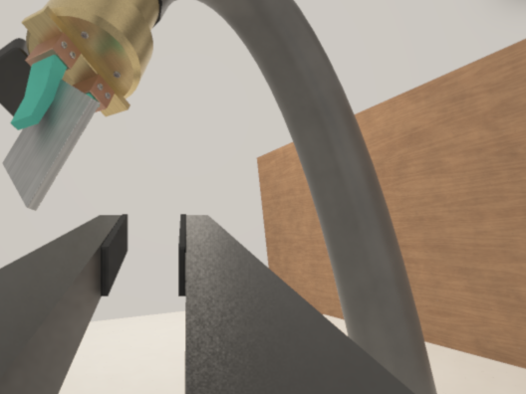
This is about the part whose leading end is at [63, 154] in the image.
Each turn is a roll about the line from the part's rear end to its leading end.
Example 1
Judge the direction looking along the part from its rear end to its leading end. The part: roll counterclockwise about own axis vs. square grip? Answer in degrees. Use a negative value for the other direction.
-18
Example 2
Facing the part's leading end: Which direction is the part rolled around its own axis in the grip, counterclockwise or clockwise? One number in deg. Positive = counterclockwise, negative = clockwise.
18
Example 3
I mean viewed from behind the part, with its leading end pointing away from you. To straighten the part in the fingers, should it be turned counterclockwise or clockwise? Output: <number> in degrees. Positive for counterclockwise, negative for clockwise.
18
